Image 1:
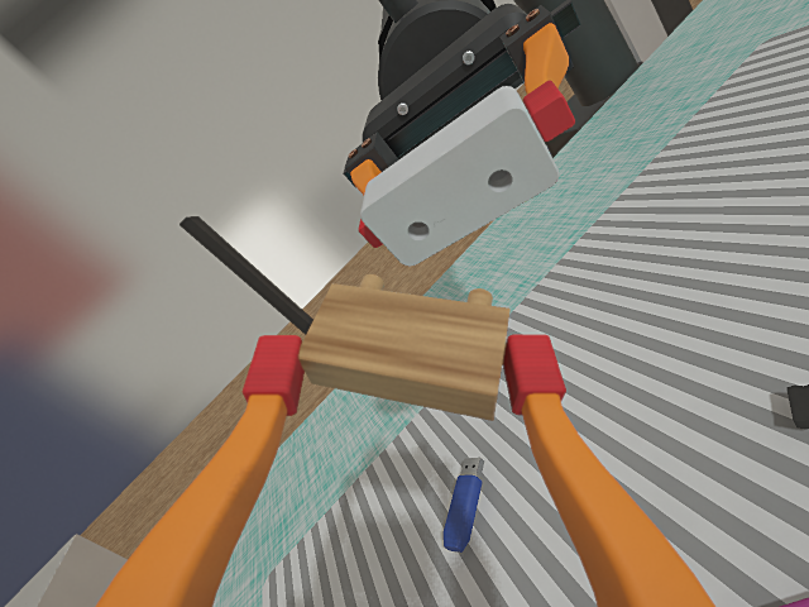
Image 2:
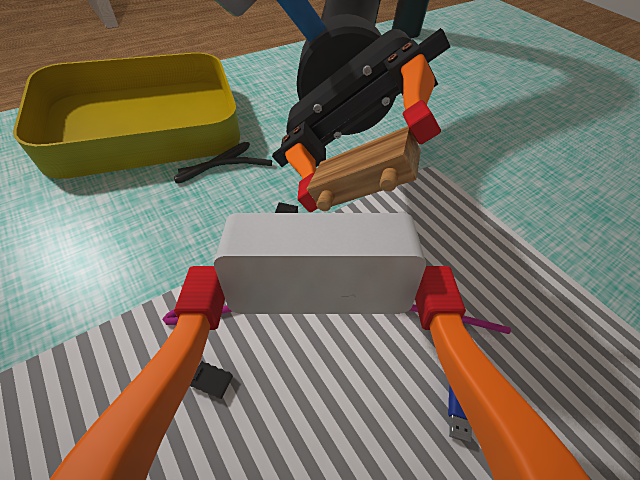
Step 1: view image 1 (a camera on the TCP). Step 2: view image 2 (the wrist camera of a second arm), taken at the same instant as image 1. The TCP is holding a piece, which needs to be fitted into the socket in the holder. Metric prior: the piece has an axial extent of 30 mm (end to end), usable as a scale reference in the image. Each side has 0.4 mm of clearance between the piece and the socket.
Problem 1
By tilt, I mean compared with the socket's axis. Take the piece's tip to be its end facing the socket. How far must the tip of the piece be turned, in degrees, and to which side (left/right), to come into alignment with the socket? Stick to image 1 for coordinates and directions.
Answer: 13.9 degrees, left
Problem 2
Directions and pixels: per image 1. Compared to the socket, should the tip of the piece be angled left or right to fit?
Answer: Left.
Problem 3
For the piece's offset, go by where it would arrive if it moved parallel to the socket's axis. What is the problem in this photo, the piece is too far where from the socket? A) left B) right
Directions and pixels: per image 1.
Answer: A
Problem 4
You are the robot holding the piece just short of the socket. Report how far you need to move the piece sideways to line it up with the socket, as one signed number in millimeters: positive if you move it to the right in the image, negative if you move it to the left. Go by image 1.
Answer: +10 mm
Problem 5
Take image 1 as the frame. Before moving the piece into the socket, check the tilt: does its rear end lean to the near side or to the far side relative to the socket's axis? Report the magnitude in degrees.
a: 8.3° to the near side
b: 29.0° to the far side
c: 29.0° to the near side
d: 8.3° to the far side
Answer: d
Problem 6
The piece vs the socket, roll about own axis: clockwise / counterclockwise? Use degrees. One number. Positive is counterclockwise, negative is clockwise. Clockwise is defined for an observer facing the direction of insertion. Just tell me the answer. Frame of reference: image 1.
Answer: -32.4
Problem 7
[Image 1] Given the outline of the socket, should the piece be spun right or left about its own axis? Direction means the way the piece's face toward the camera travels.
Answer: left
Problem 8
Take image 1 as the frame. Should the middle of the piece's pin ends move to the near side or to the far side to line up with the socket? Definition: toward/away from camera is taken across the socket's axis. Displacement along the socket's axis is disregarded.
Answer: near side
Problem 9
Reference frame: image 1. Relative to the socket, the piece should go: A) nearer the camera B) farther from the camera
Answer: A
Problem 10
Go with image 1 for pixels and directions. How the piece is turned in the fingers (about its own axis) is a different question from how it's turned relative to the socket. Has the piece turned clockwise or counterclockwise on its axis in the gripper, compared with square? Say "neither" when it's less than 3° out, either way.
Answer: counterclockwise
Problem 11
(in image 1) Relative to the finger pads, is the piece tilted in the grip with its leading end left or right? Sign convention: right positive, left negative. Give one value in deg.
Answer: 15.4
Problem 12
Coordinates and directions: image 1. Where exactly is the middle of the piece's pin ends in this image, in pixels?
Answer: (425, 287)
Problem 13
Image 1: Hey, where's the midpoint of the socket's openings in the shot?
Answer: (457, 207)
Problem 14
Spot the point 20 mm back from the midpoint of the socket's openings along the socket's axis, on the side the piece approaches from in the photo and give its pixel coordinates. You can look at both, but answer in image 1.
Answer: (461, 246)
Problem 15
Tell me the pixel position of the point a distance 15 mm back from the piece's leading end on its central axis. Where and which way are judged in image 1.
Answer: (411, 334)
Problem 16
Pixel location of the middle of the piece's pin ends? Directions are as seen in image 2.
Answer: (353, 196)
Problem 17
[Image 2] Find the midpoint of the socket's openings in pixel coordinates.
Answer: (323, 250)
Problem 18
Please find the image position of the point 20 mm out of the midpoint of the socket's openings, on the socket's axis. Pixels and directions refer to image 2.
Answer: (323, 209)
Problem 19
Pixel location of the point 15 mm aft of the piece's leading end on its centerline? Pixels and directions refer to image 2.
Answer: (361, 174)
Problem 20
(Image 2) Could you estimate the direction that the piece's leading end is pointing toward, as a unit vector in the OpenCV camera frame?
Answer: [-0.28, 0.68, -0.67]
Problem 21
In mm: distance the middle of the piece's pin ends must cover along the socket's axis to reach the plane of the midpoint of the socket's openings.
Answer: 28 mm
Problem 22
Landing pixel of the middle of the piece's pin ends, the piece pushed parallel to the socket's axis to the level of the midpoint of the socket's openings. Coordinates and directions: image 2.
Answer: (359, 251)
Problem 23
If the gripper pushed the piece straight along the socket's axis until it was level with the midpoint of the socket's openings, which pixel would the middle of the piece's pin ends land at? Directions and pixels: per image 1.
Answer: (426, 228)
